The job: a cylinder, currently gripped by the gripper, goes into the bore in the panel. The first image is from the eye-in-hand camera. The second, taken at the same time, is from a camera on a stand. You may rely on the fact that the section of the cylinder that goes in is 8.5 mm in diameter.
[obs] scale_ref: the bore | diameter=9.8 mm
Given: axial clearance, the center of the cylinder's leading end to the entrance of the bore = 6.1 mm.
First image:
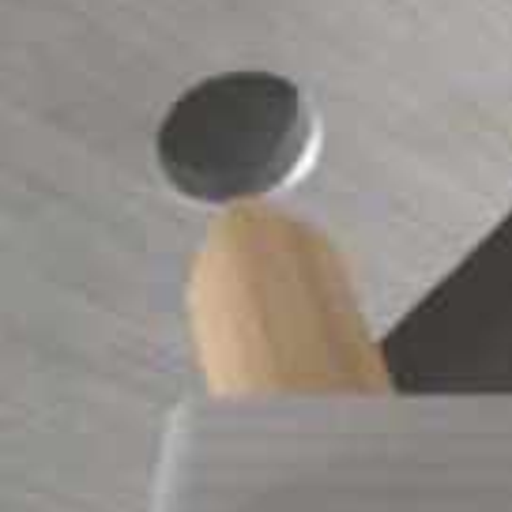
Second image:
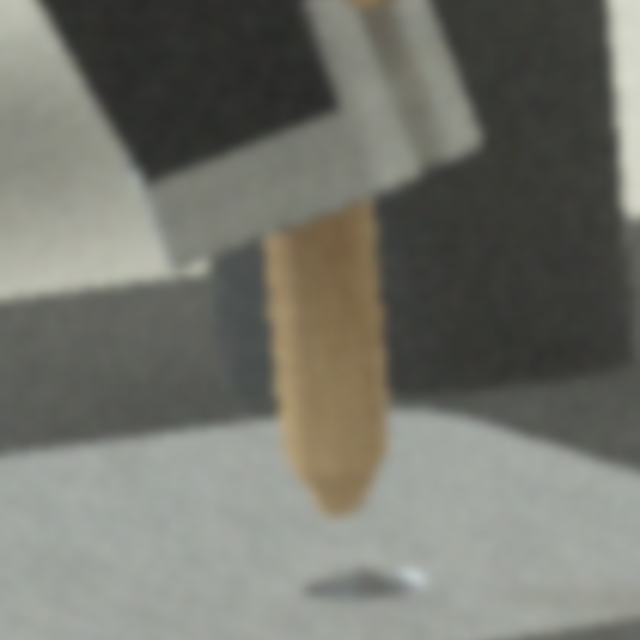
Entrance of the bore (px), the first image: (238, 142)
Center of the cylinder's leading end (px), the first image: (242, 216)
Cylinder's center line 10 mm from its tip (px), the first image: (288, 353)
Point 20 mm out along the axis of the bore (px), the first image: (334, 380)
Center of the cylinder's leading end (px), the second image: (341, 510)
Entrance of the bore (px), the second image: (361, 583)
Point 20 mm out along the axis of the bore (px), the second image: (350, 339)
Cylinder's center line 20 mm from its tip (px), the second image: (322, 269)
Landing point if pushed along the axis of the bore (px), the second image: (344, 584)
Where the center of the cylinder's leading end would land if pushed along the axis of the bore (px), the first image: (219, 153)
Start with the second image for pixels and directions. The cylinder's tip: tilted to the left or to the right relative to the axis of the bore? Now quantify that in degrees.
Right, 2 degrees
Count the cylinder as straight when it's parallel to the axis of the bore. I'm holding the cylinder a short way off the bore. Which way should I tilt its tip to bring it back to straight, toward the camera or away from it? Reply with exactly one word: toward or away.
toward
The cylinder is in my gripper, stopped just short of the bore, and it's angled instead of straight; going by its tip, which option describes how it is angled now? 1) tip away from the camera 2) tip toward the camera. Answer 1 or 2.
1
